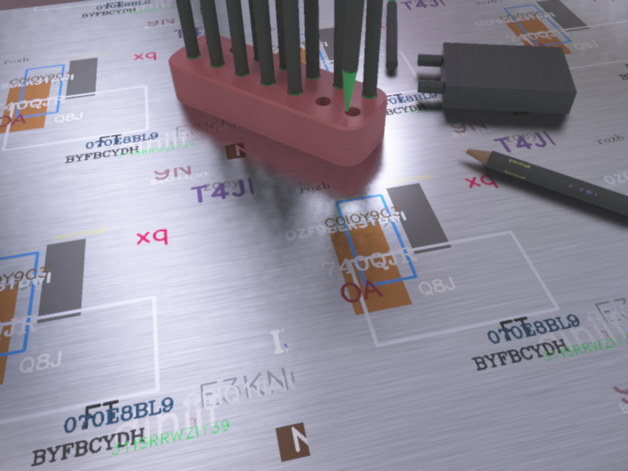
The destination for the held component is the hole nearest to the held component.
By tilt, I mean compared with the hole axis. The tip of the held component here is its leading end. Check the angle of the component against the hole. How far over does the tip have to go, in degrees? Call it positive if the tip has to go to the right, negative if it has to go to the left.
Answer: +3°

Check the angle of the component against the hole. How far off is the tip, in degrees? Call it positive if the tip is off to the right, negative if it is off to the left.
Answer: -3°

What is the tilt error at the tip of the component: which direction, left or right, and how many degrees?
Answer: Left, 3°

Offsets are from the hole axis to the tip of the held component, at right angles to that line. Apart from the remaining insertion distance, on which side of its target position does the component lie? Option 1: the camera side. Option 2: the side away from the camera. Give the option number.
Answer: 1

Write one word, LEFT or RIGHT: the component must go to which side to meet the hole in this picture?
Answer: RIGHT
